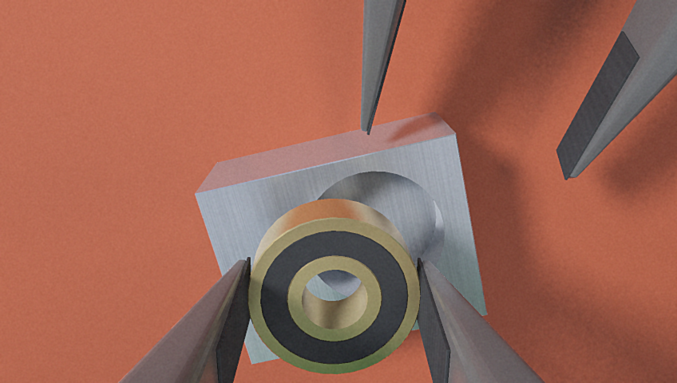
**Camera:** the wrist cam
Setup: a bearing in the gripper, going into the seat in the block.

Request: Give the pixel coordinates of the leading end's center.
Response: (332, 273)
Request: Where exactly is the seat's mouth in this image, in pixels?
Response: (374, 238)
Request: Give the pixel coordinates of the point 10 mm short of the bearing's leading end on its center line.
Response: (334, 291)
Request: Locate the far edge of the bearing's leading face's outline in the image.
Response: (340, 342)
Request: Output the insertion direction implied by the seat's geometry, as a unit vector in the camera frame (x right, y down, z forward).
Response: [-0.01, -0.32, 0.95]
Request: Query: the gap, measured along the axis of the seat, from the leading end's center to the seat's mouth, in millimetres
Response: 24 mm
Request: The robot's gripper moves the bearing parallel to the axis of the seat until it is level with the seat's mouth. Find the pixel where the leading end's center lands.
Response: (332, 238)
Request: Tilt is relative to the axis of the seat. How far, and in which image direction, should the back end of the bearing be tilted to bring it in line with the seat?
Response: 2° to the left
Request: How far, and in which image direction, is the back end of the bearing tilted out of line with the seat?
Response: 2° to the right
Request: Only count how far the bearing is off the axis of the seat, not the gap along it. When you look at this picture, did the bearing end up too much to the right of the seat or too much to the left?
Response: left
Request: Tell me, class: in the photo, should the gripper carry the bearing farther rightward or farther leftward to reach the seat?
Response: It should carry it farther rightward.
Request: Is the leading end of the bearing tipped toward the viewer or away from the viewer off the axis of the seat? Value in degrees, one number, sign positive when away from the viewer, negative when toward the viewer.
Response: 1
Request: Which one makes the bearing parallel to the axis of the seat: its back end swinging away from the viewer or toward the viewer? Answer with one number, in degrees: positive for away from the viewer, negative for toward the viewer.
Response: 1
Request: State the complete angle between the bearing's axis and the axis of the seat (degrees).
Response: 2 degrees
